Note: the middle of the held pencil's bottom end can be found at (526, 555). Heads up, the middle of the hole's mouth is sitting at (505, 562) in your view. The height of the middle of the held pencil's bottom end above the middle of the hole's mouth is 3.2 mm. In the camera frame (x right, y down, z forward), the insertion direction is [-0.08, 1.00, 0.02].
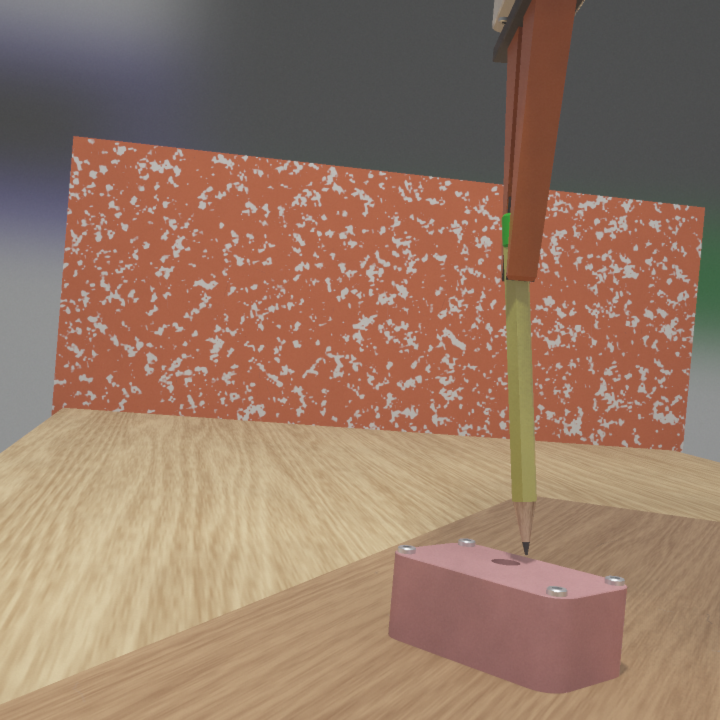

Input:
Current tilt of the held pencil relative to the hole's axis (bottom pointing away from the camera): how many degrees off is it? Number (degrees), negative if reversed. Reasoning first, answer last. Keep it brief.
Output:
If it were straight, the held pencil would be seen about 79° from end-on
It's seen about 82° from end-on
Its upper end leans 82 - 79 = 3° further from the camera, so its bottom points nearer to the camera
Final answer: -3
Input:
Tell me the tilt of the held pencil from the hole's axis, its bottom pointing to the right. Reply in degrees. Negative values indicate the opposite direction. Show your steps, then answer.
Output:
Bottom at (526, 555)
50 mm back along its center line: (521, 413)
If it were straight, that would be at (538, 414)
The difference has a component of 17.2 px to the left
At about 2.85 px/mm, that's 17.2 / 2.85 = 6.0 mm
Its upper end leans asin(6.0 / 50) = 7° that way, so its bottom points to the right
Final answer: 7
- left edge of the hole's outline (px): (491, 560)
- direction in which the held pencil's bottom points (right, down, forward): [0.03, 1.00, -0.05]
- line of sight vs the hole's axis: 79°
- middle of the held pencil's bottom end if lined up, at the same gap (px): (506, 553)
